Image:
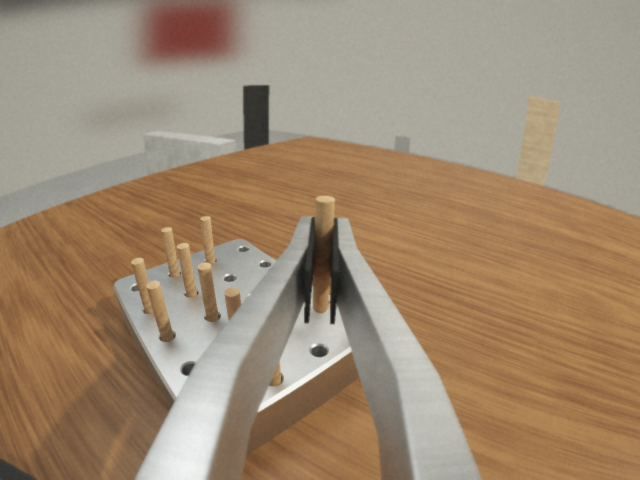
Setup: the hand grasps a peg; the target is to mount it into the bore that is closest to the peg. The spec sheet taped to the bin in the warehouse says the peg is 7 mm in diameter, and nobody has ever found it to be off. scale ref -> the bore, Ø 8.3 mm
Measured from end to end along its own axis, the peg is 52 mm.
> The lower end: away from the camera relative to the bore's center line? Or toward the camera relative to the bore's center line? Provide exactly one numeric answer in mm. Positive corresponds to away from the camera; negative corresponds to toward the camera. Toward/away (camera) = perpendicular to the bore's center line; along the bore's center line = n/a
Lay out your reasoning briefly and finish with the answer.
Lower end at [320, 311], bore at [319, 350]
Gap along the axis ≈ 25.5 mm
Pushed straight in, it lands at [318, 351]
Its miss has a component of 1.7 px toward the camera
Scale that way ≈ 1.43 px/mm
Offset = 1.7 / 1.43 = 1.2 mm
=> -1.2
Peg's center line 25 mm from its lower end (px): [322, 263]
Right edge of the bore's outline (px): [327, 350]
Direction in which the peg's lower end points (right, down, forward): [-0.04, 0.89, 0.45]
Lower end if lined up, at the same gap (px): [321, 310]
